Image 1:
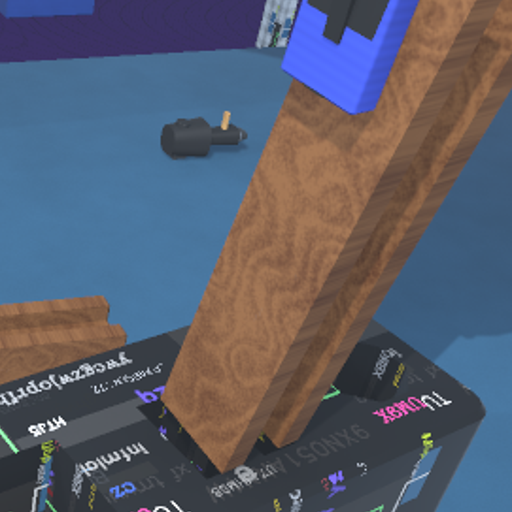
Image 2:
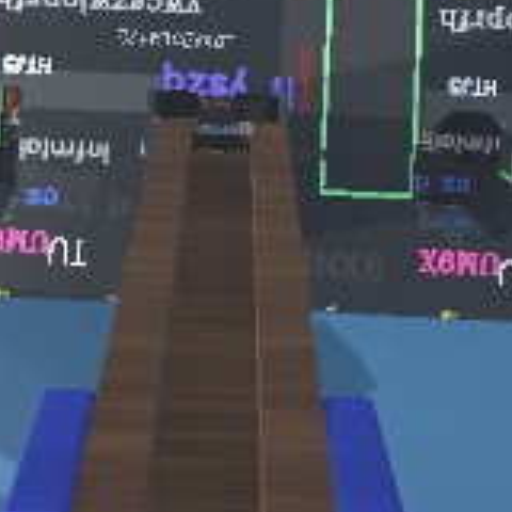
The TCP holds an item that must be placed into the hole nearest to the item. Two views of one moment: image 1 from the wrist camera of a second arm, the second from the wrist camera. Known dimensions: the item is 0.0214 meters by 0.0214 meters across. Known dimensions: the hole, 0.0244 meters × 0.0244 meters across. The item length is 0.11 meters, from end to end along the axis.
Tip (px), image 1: (227, 422)
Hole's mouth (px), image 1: (214, 424)
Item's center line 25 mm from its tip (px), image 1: (267, 342)
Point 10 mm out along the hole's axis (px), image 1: (224, 389)
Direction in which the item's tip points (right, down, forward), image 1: [-0.17, 0.67, 0.72]
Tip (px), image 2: (221, 179)
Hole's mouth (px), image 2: (214, 163)
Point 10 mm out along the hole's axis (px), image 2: (214, 175)
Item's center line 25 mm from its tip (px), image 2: (218, 241)
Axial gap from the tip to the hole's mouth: 0.0021 m
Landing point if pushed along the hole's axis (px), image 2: (221, 176)
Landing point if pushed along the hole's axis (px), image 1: (225, 429)
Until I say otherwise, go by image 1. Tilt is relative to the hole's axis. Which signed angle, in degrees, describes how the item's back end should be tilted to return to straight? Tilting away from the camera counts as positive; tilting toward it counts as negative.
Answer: +7°
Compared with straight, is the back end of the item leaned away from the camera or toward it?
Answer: Toward the camera
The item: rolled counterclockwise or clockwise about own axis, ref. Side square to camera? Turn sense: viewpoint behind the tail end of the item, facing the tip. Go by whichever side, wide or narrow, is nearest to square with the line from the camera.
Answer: Clockwise
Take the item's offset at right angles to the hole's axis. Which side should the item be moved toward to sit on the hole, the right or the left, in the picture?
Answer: left
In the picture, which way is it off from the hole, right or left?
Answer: right
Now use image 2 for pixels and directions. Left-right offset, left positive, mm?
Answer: -1.1 mm
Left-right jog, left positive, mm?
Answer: 1.1 mm
